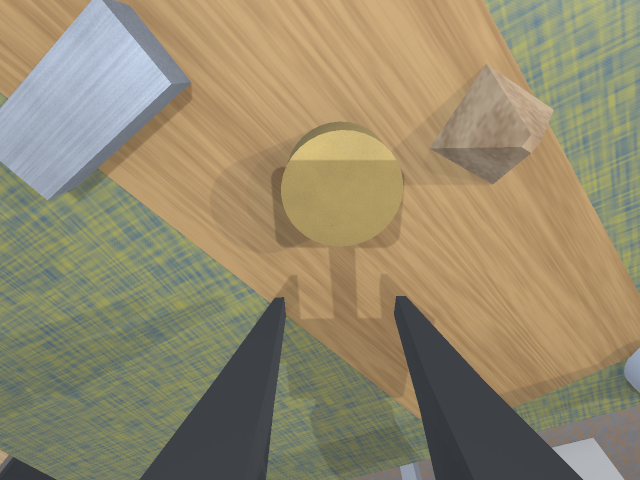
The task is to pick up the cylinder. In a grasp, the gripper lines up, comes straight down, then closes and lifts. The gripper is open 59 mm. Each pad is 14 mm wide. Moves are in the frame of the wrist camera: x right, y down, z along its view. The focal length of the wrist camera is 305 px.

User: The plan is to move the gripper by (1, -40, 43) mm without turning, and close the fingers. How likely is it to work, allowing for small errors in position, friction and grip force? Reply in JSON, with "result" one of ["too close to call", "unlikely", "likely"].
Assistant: {"result": "unlikely"}
